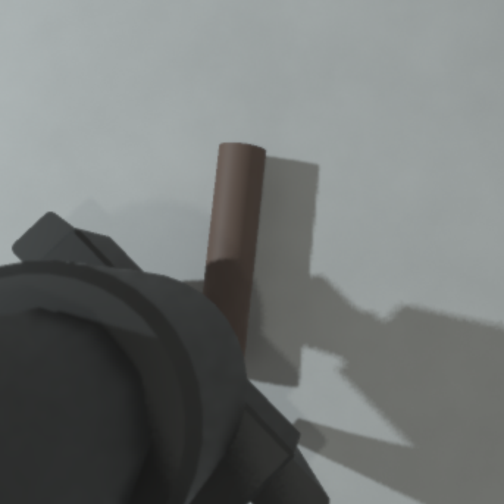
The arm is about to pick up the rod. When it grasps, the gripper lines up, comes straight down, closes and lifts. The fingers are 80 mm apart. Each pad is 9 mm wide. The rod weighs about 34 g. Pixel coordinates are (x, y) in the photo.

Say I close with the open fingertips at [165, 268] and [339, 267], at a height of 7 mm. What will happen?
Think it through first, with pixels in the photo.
Way in: clear.
The fingers overlap it by 15 mm from their tips.
Width at the pads: 20 mm
Once gripped, the pads press on it head-on.
Weight: about 34 g
Center of mass: [230, 257], 5 mm horizontally from the middle of where it's gripped
The pads can hold that.
Answer: It's held firmly, and lifts cleanly.
